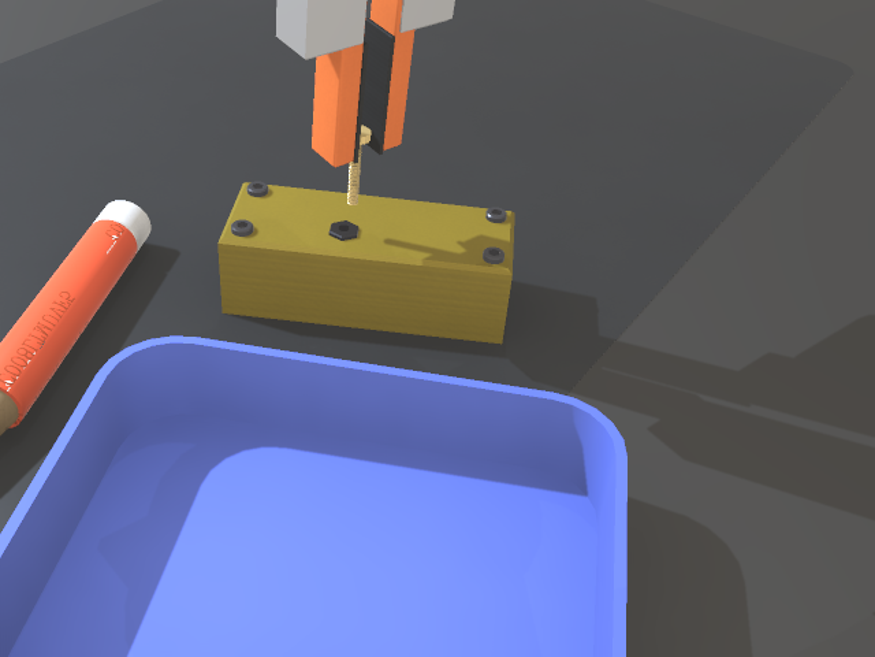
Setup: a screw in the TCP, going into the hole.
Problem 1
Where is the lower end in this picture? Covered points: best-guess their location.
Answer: (352, 203)

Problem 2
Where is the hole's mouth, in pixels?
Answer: (344, 228)

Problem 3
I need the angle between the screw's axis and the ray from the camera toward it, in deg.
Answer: 59°

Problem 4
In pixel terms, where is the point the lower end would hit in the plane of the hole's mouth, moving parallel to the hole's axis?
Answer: (351, 229)

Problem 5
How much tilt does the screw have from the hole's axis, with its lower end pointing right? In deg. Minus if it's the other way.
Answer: -2

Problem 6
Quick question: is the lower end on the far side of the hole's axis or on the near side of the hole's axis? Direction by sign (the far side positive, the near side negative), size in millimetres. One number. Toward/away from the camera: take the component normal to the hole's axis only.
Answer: -0.3

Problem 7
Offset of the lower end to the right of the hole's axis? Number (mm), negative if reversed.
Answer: 2.1

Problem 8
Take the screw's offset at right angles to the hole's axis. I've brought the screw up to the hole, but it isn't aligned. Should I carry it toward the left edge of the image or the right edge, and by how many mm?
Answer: The left edge, 2.1 mm
